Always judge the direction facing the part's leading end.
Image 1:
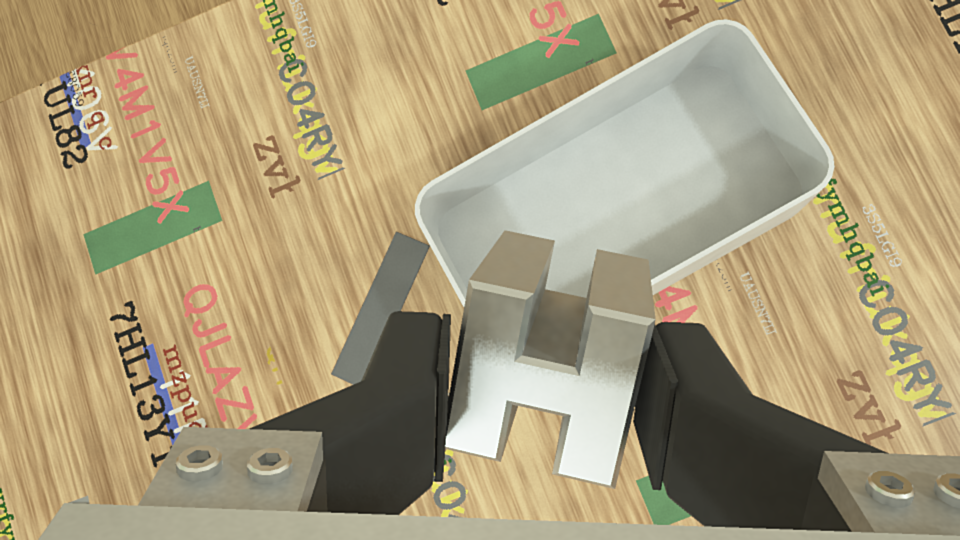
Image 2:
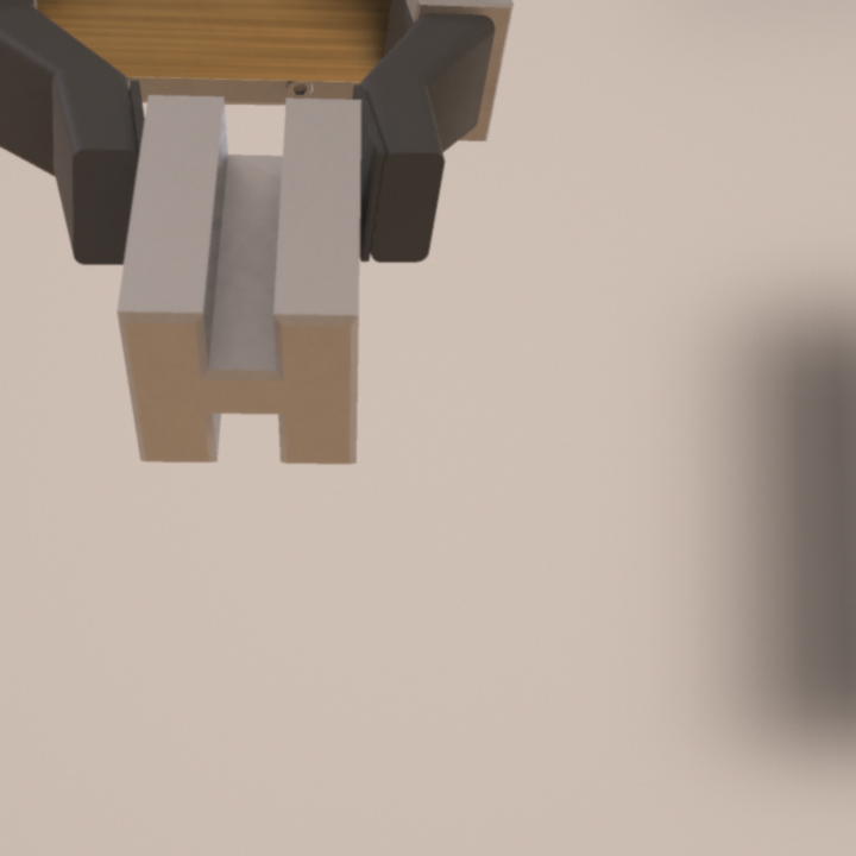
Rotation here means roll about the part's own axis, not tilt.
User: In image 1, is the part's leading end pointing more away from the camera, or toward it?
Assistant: away
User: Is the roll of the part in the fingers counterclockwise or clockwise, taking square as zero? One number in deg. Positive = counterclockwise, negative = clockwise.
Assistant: +7
